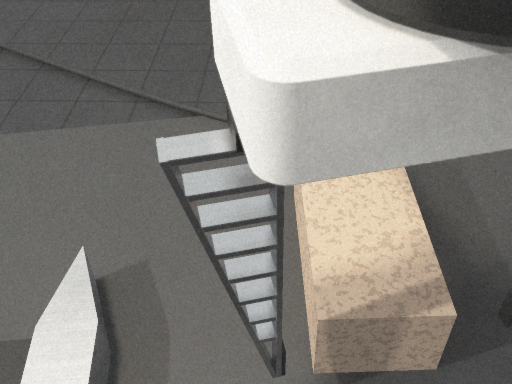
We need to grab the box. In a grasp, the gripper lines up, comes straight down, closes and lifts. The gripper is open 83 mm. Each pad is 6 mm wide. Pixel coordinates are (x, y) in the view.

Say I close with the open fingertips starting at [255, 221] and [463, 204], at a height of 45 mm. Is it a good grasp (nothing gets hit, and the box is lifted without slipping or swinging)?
No.
